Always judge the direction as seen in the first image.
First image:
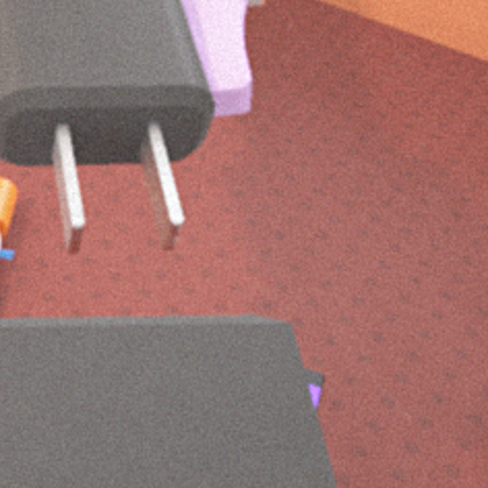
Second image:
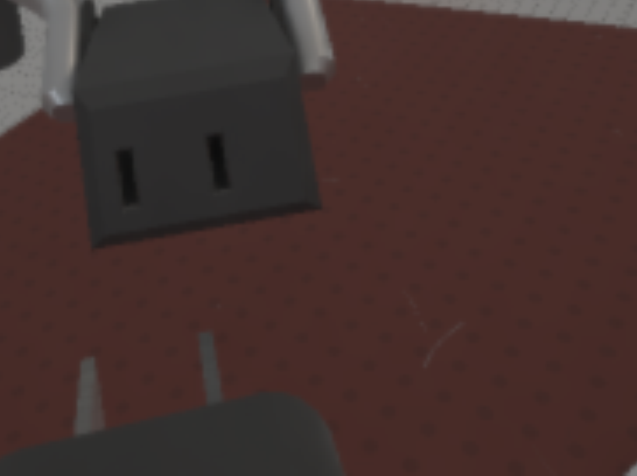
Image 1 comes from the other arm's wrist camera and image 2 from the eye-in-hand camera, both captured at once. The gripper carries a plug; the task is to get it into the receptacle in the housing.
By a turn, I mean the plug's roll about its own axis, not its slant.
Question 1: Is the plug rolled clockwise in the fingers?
yes

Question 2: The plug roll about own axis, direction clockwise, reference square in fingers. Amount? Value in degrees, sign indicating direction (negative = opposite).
10
